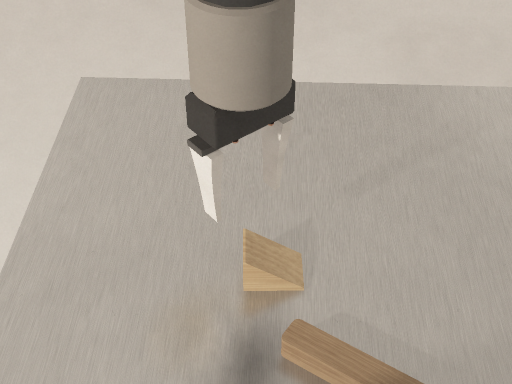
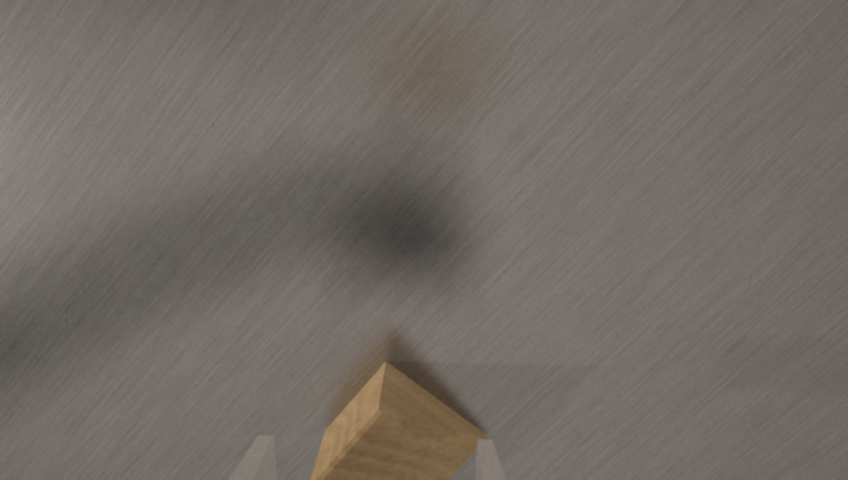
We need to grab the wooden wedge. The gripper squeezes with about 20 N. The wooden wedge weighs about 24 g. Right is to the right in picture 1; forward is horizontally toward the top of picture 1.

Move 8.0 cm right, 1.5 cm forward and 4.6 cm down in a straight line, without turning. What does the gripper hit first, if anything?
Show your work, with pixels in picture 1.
Path of the gripper's tip: [242, 200] to [334, 227]
Height above the table: 6.5 cm to 1.9 cm
Nothing is in the way.
Answer: Nothing
